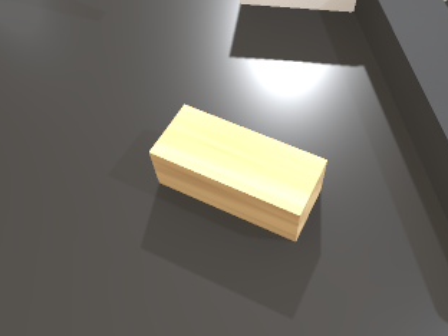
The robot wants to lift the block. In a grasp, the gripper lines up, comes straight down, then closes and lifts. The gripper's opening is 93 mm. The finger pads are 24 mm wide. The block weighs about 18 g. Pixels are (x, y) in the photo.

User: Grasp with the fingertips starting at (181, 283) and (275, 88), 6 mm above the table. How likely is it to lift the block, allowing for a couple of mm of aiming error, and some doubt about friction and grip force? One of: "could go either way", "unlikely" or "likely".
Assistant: likely
